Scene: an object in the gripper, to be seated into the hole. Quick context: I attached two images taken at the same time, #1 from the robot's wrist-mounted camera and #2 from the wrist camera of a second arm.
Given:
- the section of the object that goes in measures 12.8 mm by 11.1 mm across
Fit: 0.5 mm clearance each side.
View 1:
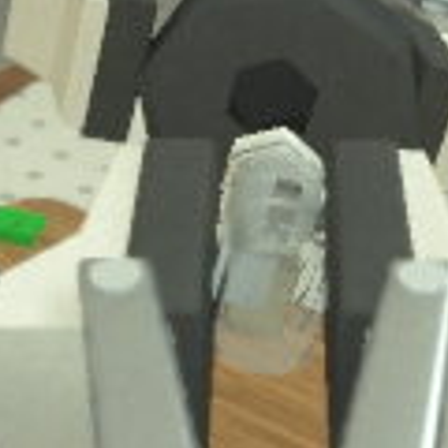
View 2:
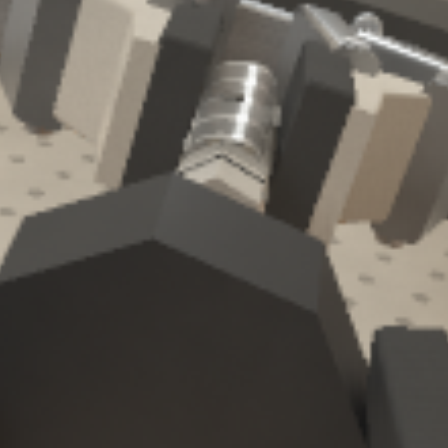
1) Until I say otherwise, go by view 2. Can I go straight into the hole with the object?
Yes. It's lined up and straight, so slide it straight in.
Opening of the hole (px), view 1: (271, 101)
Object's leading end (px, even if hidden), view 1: (271, 170)
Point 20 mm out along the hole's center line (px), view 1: (271, 156)
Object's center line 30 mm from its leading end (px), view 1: (271, 287)
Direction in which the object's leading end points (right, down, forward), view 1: [-0.03, -0.44, 0.90]
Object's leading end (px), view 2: (214, 222)
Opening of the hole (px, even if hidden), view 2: (189, 327)
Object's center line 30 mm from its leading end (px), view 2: (237, 124)
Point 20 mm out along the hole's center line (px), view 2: (210, 239)
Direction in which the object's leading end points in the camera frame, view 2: [-0.13, 0.57, -0.81]
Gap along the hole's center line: 24.4 mm
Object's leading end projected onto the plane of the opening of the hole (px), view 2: (189, 327)
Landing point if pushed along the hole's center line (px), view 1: (272, 101)
